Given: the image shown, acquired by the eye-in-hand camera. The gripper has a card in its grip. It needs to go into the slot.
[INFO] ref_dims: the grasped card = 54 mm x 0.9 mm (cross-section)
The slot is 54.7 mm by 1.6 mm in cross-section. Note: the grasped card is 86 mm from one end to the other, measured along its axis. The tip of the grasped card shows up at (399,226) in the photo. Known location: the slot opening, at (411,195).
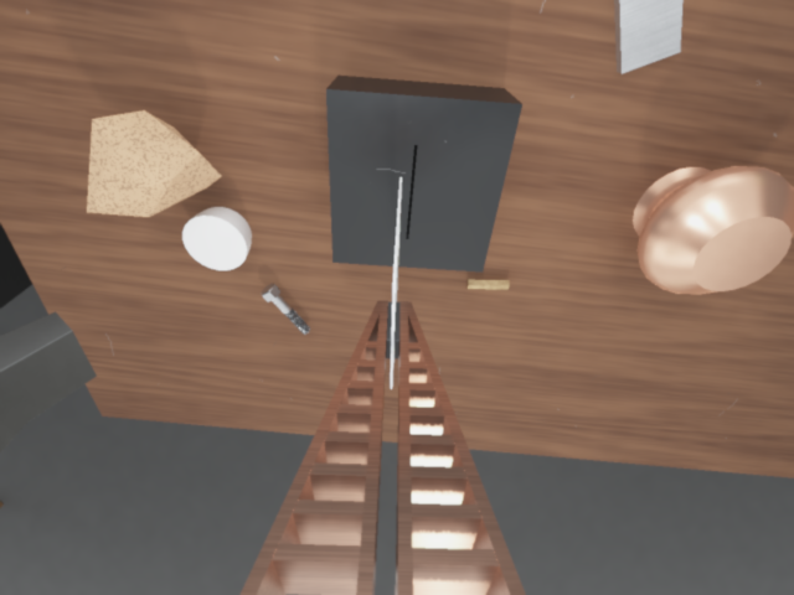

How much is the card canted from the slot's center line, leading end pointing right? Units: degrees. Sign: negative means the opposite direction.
1.1
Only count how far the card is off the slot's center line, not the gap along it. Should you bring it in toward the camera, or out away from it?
In toward the camera
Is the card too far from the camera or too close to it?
Too far from the camera, by 9.2 mm.
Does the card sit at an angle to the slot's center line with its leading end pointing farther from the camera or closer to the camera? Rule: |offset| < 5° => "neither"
neither
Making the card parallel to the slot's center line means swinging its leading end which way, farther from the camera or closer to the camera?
Farther
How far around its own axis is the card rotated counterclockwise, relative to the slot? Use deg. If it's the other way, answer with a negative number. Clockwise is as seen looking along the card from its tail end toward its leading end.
2.1
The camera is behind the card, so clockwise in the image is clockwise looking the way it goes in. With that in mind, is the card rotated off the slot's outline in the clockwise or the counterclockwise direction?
It's rotated off in the counterclockwise direction.
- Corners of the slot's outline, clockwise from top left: (414,146), (417,146), (408,238), (406,238)
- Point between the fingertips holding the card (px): (394,310)
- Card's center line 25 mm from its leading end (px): (397,251)
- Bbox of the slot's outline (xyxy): [406, 146, 417, 238]
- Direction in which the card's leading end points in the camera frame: [0.03, -0.63, 0.78]
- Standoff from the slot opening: 18.2 mm
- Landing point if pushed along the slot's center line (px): (399,211)
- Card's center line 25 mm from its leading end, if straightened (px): (398,249)
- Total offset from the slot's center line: 11.3 mm
